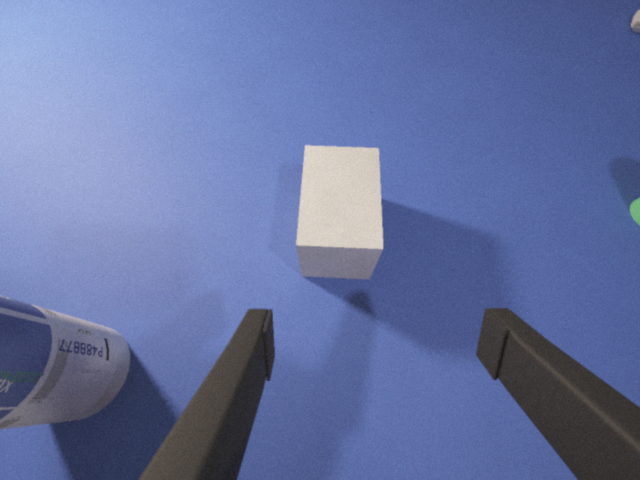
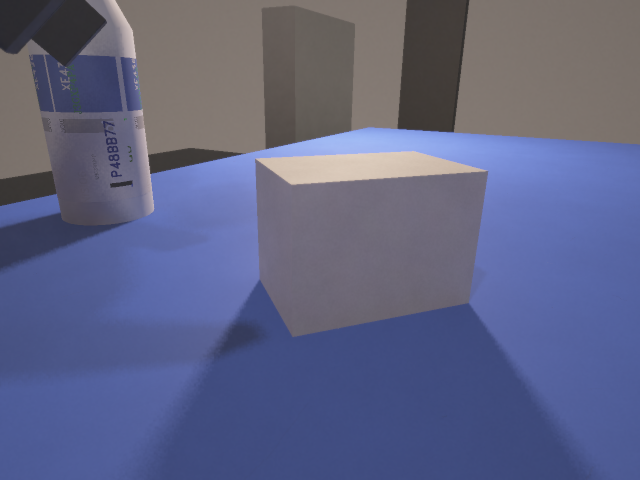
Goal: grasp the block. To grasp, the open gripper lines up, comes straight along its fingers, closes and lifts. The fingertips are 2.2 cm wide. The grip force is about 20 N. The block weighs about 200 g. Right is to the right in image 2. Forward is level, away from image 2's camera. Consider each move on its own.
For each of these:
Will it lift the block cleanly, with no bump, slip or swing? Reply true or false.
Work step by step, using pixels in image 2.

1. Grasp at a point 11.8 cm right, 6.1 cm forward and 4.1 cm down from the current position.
Open fingertips: [391, 145] and [516, 175]
Their height above the table: 5.7 cm
Way in: clear.
The fingers overlap it by 1.0 cm from their tips.
Width at the pads: 5.1 cm
Once gripped, the pads press on it head-on.
Weight: about 200 g
Center of mass: [361, 230]
The pads can hold that.
Answer: true

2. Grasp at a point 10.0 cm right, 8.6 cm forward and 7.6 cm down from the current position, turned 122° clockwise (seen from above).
Open fingertips: [309, 211] and [468, 220]
Their height above the table: 2.2 cm
Way in: clear.
The fingers overlap it by 0.8 cm from their tips.
They only catch its edge, so the first finger pushes it aside.
Answer: false

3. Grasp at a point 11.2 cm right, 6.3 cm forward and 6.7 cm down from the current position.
Open fingertips: [376, 193] and [486, 241]
Their height above the table: 3.1 cm
Way in: clear.
The fingers overlap it by 4.6 cm from their tips.
Width at the pads: 5.1 cm
Once gripped, the pads press on it head-on.
Weight: about 200 g
Center of mass: [361, 230]
The pads can hold that.
Answer: true

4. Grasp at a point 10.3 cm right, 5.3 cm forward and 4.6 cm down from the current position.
Open fingertips: [363, 157] and [480, 194]
Their height above the table: 5.2 cm
Way in: clear.
The fingers overlap it by 1.7 cm from their tips.
Width at the pads: 5.2 cm
Once gripped, the pads press on it head-on.
Weight: about 200 g
Center of mass: [361, 230]
The pads can hold that.
Answer: true

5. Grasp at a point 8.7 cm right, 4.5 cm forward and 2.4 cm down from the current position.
Open fingertips: [331, 111] and [444, 128]
Their height above the table: 7.4 cm
Way in: clear.
Between the pads: nothing. They close 1.5 cm short of it.
Answer: false

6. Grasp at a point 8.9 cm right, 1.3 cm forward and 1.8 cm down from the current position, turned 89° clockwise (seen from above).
Open fingertips: [272, 108] and [496, 106]
Their height above the table: 8.0 cm
Way in: clear.
Between the pads: nothing. They close 2.3 cm to the side of it.
Answer: false
